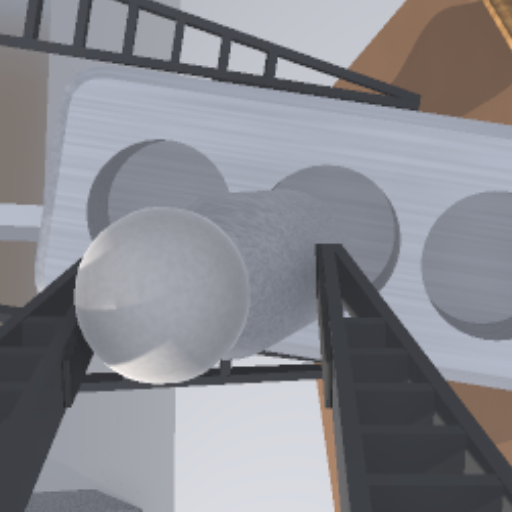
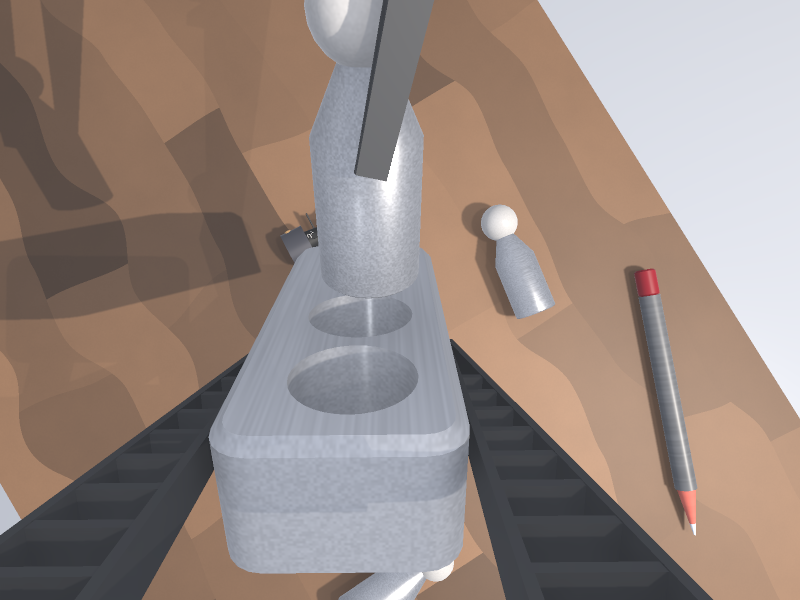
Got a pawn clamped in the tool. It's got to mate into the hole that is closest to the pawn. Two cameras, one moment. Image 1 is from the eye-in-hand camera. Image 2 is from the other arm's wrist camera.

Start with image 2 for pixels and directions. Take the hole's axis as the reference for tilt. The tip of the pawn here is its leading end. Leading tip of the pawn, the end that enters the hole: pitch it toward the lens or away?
Toward the lens

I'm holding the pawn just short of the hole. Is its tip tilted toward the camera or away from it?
Away from the camera.

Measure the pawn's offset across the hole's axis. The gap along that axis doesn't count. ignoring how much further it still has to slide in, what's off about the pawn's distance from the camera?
it's too close

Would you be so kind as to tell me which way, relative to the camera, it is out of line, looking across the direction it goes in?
Toward the camera

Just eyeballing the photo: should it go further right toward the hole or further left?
It should go further left.

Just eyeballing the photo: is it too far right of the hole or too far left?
It's too far right.
